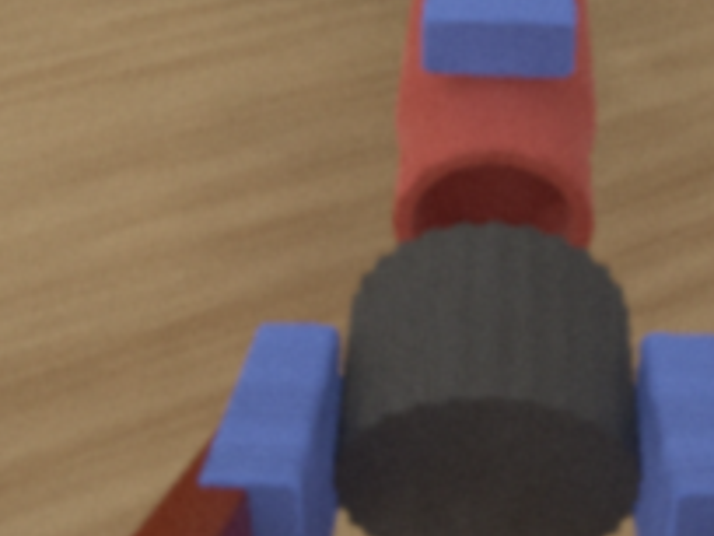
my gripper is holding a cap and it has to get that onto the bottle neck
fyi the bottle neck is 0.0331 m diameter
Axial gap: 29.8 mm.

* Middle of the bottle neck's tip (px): [493, 228]
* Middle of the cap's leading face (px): [489, 323]
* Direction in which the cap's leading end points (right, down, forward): [-0.01, -0.70, 0.71]
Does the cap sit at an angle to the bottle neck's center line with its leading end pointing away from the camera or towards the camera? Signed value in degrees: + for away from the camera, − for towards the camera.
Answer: -3
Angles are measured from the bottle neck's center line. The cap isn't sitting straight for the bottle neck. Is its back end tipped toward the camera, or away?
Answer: Away
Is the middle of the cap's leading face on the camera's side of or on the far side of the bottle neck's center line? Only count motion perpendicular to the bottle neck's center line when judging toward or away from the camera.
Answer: Camera's side
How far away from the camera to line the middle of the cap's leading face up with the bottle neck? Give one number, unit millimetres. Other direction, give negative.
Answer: +8.2
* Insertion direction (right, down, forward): [-0.01, -0.66, 0.75]
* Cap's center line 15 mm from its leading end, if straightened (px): [487, 404]
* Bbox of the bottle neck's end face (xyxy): [396, 151, 590, 298]
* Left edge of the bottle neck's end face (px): [396, 226]
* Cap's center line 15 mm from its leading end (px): [488, 408]
